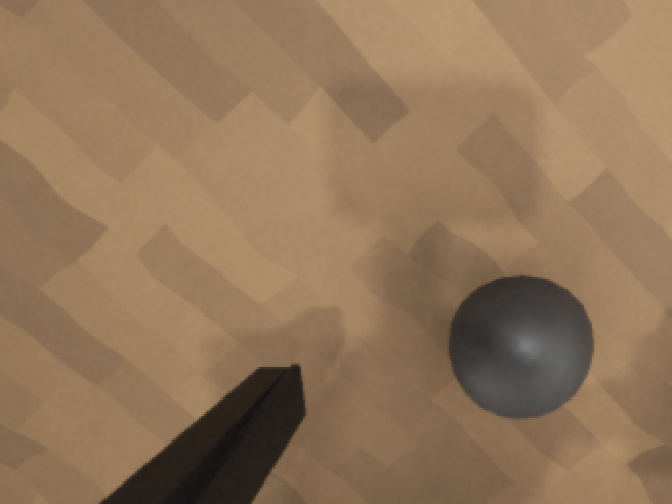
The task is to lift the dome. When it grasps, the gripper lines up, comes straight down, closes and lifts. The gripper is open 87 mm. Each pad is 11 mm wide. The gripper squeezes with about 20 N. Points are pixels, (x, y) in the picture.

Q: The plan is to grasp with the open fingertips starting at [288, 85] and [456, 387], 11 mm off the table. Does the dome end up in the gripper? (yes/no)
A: no
